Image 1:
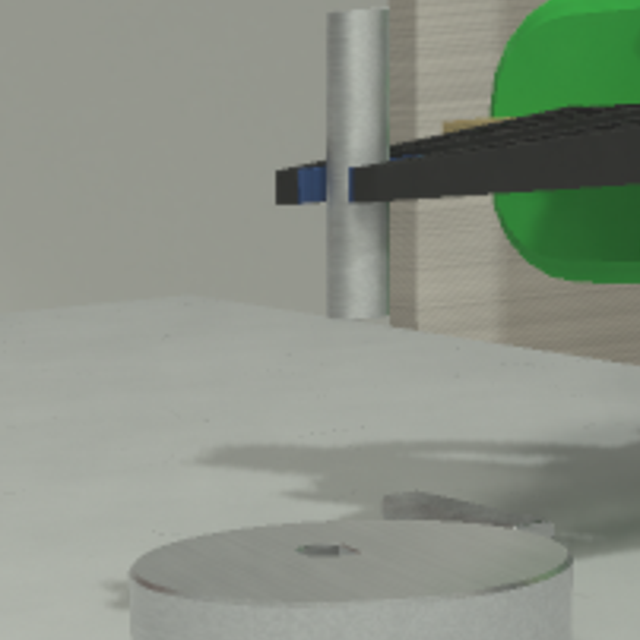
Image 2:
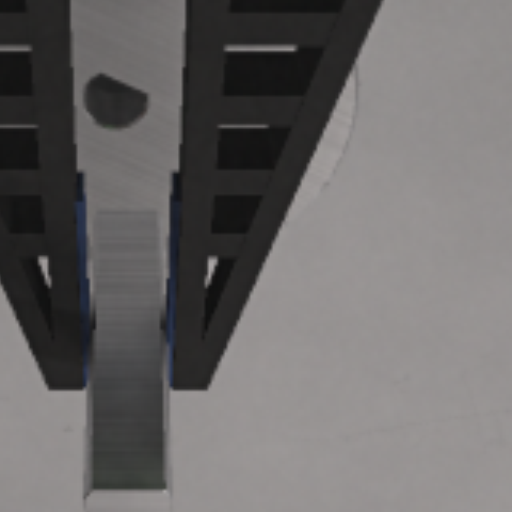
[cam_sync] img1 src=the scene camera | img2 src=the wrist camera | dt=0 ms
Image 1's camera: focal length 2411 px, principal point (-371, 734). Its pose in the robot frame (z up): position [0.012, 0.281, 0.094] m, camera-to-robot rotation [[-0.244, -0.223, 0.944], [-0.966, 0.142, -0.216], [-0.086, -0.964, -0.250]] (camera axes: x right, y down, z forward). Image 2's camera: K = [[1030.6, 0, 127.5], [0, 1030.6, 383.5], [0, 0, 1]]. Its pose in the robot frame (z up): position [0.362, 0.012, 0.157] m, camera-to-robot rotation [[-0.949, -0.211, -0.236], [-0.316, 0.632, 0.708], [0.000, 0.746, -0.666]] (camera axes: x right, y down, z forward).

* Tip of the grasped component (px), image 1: (358, 316)
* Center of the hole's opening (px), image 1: (330, 549)
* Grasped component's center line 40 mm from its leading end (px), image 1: (358, 36)
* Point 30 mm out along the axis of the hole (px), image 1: (327, 351)
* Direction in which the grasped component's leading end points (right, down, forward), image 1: [0.07, 0.97, 0.24]
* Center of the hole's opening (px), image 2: (115, 100)
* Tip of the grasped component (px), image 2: (127, 224)
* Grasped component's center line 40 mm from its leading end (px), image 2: (128, 476)
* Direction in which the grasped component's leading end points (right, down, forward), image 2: [0.00, -0.74, 0.68]
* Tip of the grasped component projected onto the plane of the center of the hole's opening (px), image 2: (127, 74)
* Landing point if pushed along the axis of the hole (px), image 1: (360, 546)
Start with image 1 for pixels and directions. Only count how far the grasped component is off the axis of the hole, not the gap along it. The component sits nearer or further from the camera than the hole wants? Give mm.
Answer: Further, 2 mm.
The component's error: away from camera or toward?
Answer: Away from the camera.
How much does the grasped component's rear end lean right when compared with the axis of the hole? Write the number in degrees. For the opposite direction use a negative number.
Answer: +1
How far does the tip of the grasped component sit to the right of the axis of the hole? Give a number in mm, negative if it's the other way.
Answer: +4
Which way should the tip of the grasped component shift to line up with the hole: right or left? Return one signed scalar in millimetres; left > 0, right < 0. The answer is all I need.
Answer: +4
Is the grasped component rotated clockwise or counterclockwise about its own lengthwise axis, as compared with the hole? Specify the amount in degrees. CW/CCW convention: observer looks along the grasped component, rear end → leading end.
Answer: Counterclockwise, 27 degrees
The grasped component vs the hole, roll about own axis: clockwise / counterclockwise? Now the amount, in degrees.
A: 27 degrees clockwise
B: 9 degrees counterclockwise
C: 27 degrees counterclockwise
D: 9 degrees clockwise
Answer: C
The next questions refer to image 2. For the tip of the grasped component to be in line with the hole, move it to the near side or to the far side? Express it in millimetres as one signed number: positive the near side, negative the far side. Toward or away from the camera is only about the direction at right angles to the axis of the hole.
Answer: -4
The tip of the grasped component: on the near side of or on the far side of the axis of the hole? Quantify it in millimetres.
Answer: Near side, 4 mm
